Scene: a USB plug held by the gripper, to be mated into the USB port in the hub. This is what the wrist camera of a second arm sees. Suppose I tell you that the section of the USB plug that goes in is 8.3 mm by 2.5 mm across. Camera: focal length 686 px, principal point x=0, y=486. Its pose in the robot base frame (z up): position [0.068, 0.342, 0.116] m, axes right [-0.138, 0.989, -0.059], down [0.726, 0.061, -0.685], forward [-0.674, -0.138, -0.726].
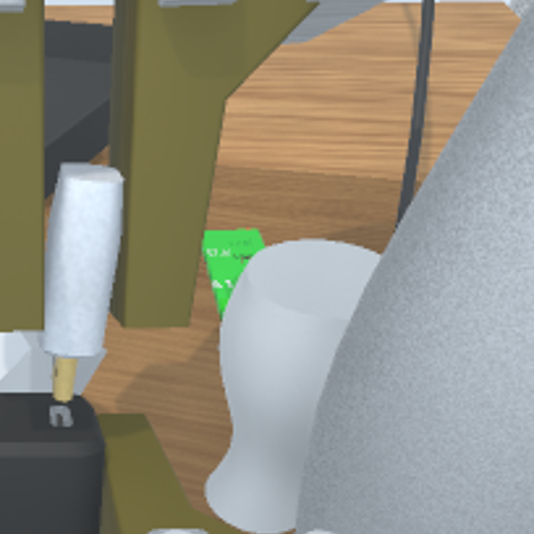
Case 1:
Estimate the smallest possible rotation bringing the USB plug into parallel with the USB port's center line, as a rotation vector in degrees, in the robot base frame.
[6, -8, 2]
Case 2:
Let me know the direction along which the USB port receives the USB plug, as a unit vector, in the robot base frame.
[0.36, 0.00, -0.93]
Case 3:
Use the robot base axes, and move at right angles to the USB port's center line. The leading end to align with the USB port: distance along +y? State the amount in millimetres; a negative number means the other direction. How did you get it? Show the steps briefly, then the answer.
Move right ≈ 0.1 mm, along [-0.06, 1.00, -0.02]
Move farther from the camera ≈ 0.0 mm, along [-0.93, -0.06, -0.36]
y: 0.1 × 1.0 + 0.0 × -0.06 = 0.1 mm
Answer: 0.1
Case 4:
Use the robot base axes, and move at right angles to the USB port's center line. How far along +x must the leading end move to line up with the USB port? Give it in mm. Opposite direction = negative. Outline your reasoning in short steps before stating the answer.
Move right ≈ 0.1 mm, along [-0.06, 1.00, -0.02]
Move farther from the camera ≈ 0.0 mm, along [-0.93, -0.06, -0.36]
x: 0.1 × -0.06 + 0.0 × -0.93 = 0.0 mm
Answer: 0.0
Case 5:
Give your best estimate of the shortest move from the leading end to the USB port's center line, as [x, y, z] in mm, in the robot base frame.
[0.0, 0.1, 0.0]
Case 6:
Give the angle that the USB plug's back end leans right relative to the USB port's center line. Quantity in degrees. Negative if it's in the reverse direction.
5
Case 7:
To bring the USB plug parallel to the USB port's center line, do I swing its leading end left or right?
right
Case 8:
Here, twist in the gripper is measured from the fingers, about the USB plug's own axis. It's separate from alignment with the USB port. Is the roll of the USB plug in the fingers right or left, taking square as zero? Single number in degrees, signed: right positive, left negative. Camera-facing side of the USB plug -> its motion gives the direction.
-1
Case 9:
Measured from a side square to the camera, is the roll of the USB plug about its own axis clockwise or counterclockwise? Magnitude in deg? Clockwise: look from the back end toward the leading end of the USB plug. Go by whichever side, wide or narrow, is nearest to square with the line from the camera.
counterclockwise, 7°
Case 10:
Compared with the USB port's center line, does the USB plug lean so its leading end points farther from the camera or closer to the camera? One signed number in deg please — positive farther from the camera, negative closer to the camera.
9
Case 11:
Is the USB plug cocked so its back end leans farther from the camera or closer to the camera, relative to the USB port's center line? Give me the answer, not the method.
closer
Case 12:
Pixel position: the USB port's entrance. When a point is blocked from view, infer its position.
x=60, y=416
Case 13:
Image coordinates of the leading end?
x=61, y=388
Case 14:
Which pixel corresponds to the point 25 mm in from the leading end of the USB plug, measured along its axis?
x=88, y=193
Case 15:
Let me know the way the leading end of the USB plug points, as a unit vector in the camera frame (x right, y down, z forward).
[-0.08, 0.82, 0.57]
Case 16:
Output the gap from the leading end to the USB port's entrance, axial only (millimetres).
4.0 mm
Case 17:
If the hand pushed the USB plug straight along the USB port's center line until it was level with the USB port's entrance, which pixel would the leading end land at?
x=60, y=415
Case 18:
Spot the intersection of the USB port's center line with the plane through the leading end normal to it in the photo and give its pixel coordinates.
x=61, y=388
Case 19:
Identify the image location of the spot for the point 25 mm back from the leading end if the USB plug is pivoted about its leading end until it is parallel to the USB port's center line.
x=68, y=188
